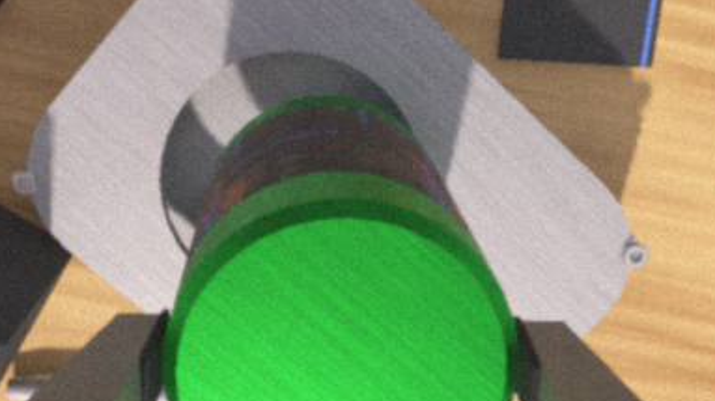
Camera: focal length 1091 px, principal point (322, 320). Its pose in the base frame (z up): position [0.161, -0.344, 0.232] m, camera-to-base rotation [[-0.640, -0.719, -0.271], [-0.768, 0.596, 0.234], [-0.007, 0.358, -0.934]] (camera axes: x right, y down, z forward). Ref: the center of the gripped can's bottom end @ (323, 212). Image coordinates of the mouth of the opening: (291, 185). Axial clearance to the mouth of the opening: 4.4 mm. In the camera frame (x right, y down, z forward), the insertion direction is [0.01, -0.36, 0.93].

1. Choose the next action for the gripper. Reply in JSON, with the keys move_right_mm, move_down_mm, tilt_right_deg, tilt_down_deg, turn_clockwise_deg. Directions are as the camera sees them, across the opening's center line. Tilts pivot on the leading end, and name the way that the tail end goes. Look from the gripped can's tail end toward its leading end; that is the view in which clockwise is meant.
{"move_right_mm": -6.4, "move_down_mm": -4.2, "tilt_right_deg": -2, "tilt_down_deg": 0, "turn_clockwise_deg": 0}
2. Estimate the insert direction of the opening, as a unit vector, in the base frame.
[0.00, 0.00, -1.00]
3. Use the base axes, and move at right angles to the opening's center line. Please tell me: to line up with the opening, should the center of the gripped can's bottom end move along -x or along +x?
+x
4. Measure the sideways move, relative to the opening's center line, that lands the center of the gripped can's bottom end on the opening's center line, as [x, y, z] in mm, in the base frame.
[7.3, 2.2, 0.0]
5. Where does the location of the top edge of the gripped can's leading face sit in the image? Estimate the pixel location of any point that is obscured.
(323, 104)
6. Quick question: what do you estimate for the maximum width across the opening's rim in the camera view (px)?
264
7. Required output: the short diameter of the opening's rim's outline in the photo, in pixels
256
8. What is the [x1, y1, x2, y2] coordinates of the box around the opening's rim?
[159, 51, 421, 308]
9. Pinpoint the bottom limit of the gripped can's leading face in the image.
(323, 313)
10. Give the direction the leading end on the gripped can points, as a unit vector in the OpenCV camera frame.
[-0.03, -0.36, 0.93]
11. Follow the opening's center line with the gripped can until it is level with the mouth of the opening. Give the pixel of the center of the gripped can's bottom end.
(323, 206)
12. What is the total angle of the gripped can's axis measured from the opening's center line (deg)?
2
